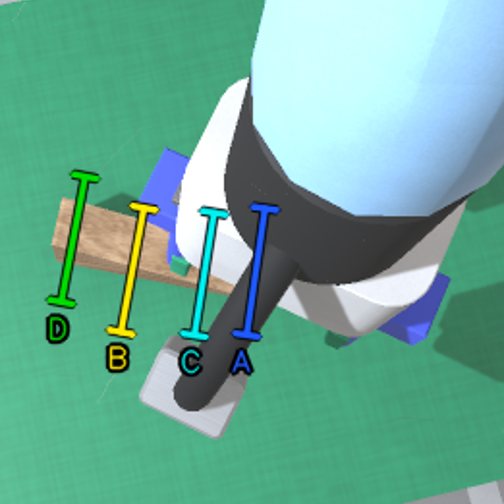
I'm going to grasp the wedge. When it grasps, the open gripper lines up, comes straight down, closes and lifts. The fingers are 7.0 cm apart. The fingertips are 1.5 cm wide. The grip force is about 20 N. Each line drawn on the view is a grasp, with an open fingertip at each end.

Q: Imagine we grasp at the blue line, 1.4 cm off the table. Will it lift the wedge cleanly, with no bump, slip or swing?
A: No.
